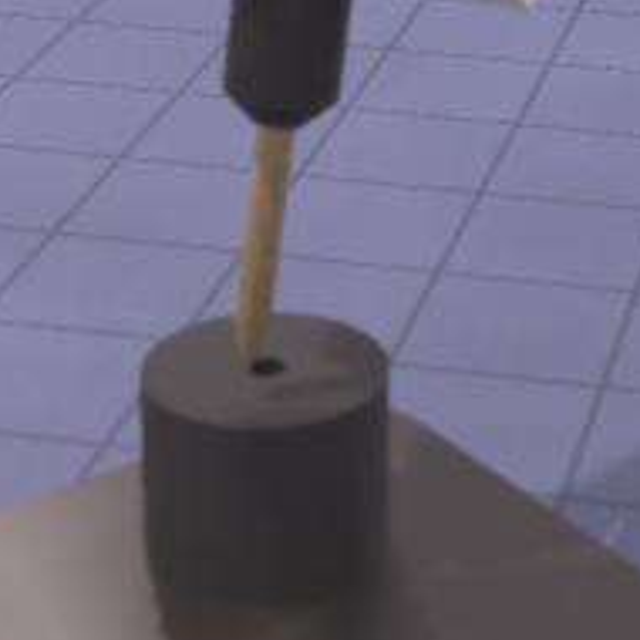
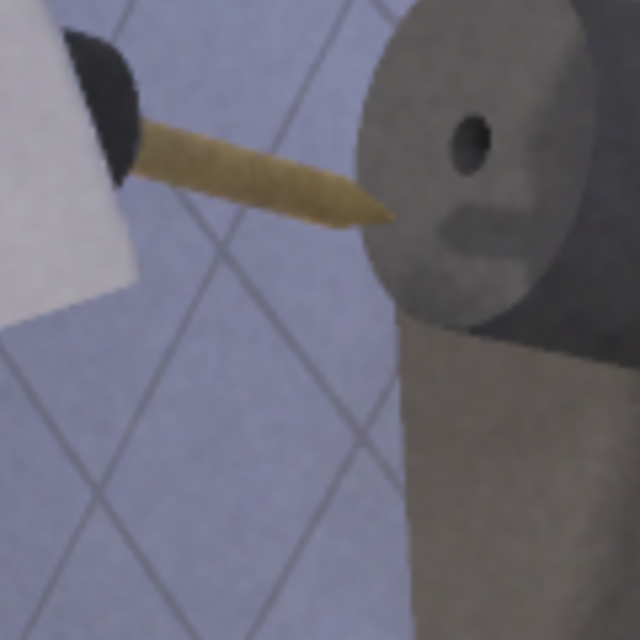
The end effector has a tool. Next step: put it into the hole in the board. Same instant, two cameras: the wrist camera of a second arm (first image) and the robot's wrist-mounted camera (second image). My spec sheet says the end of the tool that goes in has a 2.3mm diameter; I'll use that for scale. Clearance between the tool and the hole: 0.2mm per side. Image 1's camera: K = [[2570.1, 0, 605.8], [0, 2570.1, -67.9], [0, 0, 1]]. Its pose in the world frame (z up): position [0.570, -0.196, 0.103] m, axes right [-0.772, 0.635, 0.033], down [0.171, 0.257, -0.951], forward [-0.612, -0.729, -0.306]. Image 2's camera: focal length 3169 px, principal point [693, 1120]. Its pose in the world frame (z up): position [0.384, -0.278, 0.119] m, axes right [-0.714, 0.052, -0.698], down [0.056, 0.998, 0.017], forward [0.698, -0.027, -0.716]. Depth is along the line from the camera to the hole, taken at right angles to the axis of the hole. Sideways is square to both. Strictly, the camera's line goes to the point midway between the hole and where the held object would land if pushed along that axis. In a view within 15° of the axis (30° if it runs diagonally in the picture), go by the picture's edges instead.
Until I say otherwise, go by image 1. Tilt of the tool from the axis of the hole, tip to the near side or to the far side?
Near side
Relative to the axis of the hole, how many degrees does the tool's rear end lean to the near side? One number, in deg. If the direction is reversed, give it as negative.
-2.5
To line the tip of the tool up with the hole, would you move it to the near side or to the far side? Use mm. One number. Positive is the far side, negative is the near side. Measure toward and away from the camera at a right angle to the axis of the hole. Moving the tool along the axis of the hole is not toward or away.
4.1
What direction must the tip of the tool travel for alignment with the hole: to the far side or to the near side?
Far side
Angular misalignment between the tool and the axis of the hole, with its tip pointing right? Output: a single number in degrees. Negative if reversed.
-6.9
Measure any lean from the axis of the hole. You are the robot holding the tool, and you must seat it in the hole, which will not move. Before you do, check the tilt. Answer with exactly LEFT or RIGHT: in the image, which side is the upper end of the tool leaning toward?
RIGHT
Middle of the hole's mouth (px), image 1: [265, 367]
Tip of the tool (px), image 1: [247, 368]
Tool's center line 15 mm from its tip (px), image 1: [273, 148]
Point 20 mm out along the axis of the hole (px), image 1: [263, 83]
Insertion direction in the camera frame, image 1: [-0.03, 0.95, 0.31]
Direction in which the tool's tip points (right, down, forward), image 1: [-0.15, 0.96, 0.25]
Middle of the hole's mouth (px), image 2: [470, 144]
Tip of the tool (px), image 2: [391, 217]
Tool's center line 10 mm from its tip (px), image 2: [232, 173]
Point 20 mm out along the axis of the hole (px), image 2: [99, 44]
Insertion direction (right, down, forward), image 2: [0.70, -0.02, 0.72]
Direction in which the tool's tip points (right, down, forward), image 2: [0.60, -0.04, 0.80]
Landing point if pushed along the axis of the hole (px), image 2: [426, 226]
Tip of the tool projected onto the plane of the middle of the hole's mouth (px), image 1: [247, 398]
